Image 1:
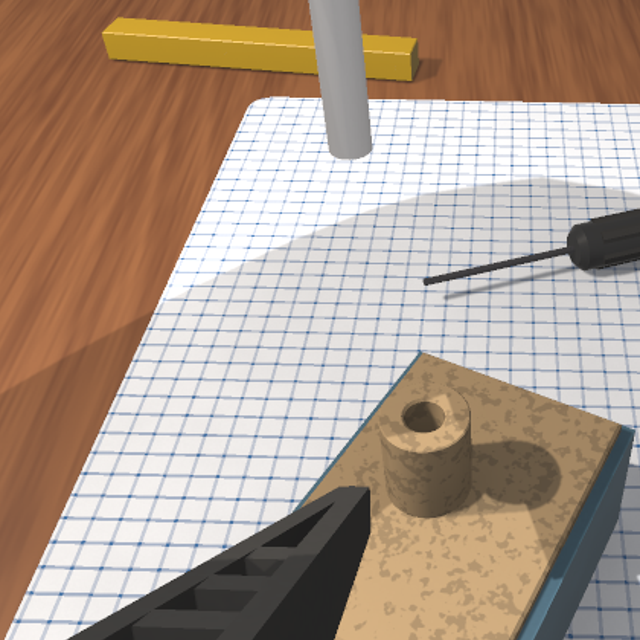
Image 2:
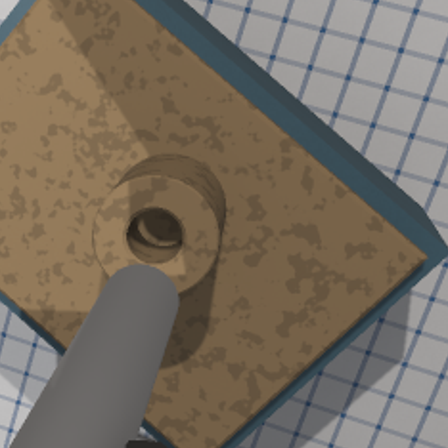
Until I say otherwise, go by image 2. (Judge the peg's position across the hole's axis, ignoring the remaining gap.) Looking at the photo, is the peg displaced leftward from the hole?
No
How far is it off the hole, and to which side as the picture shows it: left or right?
6.5 mm to the right
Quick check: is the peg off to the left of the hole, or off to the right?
It's off to the right.
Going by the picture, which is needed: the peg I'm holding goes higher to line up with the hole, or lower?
lower
